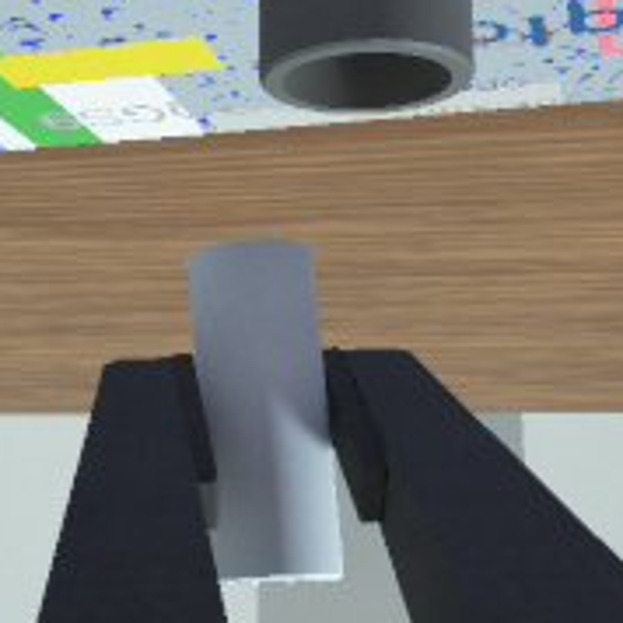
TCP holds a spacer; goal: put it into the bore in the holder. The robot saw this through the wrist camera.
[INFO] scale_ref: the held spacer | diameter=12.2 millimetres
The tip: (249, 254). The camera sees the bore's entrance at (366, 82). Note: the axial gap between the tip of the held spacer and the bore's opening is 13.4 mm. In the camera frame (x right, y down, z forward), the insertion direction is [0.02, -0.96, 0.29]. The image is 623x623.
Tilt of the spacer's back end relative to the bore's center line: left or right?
right
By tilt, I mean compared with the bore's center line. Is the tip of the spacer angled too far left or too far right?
Too far left
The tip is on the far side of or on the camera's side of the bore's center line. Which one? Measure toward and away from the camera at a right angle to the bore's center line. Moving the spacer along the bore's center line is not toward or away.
far side
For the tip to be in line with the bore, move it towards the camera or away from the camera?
towards
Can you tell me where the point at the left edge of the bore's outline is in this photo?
(281, 84)
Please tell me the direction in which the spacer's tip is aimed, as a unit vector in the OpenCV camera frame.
[-0.05, -0.95, 0.31]
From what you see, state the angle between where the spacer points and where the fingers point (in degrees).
50
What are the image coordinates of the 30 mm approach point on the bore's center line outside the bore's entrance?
(376, 413)
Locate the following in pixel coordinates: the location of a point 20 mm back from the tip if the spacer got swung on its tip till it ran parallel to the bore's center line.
(250, 464)
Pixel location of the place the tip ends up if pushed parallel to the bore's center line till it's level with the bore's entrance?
(249, 123)
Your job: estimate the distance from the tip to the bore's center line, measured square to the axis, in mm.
16.1
